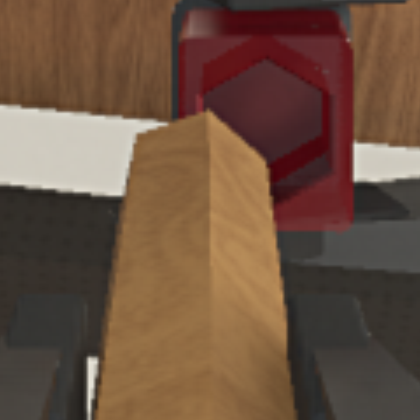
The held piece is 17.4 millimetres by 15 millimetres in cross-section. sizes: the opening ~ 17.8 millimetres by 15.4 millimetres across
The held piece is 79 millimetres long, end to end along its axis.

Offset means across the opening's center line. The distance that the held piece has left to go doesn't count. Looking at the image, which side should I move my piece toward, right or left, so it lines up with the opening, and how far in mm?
Right, 8 mm

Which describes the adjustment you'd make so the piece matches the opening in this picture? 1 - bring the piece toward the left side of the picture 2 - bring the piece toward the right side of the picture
2

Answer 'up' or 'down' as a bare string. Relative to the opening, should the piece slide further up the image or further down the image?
up

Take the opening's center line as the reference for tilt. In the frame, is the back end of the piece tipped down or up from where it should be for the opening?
down

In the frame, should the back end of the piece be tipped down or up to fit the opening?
up

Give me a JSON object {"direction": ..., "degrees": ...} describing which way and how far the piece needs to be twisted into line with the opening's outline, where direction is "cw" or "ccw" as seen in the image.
{"direction": "ccw", "degrees": 12}
